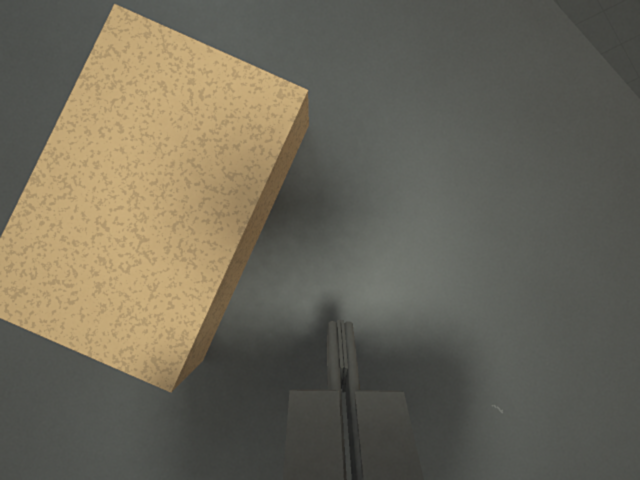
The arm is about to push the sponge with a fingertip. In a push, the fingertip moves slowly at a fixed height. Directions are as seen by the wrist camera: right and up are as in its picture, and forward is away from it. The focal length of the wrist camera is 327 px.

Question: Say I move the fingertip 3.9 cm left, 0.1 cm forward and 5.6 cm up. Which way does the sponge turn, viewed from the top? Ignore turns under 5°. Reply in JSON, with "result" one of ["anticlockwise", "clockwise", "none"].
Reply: {"result": "anticlockwise"}
